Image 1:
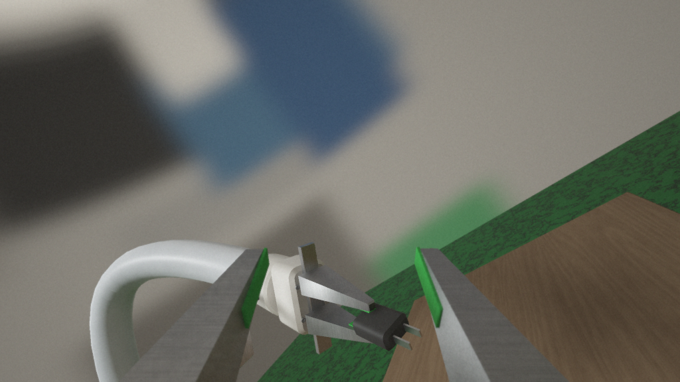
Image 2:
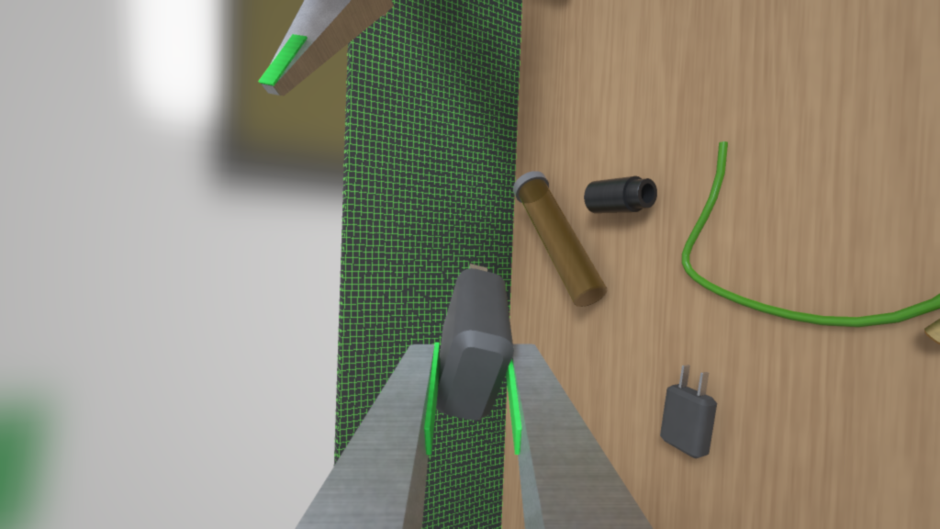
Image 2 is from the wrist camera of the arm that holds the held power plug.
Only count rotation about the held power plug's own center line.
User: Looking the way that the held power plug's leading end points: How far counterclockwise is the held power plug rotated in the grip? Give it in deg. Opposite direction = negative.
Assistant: -16
